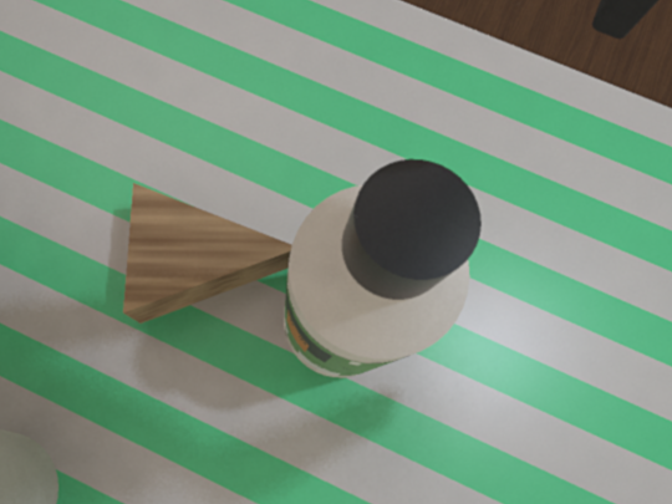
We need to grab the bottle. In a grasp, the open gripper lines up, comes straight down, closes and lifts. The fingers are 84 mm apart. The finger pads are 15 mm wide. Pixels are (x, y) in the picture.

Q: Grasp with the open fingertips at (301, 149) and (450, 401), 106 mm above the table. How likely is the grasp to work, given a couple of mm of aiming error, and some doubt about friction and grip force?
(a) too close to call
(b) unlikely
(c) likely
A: c
